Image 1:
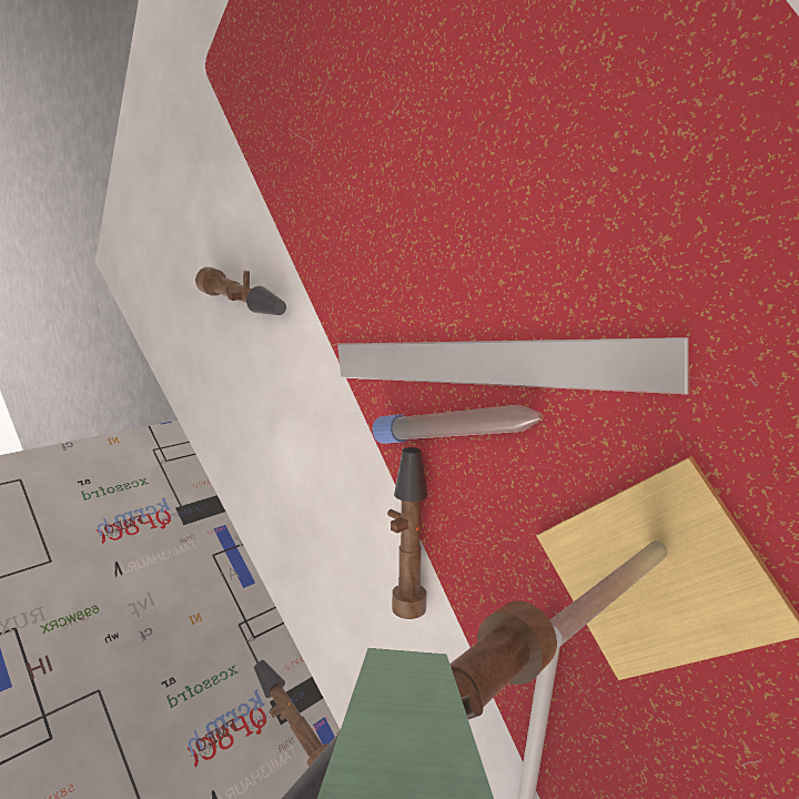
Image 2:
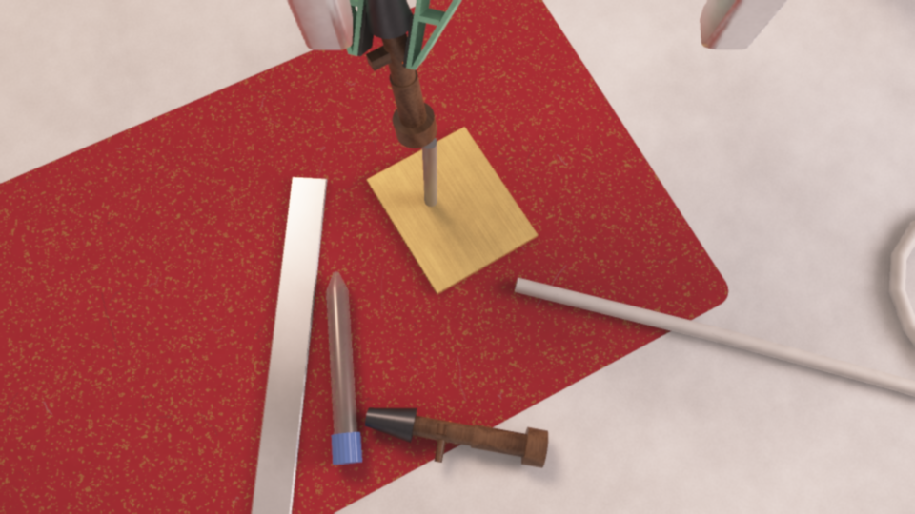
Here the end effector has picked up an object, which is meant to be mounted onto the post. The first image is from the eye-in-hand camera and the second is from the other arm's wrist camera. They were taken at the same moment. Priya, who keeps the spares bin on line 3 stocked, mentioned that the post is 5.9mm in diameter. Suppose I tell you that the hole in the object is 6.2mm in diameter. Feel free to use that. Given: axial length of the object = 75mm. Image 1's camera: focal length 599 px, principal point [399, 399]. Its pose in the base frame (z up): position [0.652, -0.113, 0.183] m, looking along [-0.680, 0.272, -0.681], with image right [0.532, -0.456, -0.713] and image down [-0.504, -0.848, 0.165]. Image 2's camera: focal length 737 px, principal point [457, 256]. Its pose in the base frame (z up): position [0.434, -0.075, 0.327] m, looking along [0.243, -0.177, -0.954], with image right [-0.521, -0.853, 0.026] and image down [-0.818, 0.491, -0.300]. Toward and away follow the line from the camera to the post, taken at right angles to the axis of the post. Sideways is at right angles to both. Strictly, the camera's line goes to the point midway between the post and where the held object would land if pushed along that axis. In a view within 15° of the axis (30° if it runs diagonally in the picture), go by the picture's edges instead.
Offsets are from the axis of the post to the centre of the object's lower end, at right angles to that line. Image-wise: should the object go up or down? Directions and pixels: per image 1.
Down
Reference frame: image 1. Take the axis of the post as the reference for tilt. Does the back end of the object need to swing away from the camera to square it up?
Yes
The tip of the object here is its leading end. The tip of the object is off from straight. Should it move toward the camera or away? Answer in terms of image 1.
toward
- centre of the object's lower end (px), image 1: [524, 634]
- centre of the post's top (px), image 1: [551, 635]
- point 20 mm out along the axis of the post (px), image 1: [501, 675]
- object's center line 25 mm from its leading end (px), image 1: [471, 680]
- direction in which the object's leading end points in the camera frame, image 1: [0.58, -0.04, 0.81]
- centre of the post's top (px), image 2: [429, 142]
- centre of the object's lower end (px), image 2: [416, 132]
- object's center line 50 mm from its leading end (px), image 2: [393, 33]
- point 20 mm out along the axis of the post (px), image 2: [428, 117]
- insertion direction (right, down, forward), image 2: [-0.03, 0.30, 0.95]
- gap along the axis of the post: 9.5 mm
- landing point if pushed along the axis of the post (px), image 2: [417, 143]
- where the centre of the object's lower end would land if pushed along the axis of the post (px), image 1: [547, 617]
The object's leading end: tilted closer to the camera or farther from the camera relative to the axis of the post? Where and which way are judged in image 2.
closer
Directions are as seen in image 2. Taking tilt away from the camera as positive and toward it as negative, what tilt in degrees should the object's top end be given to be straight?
-11°
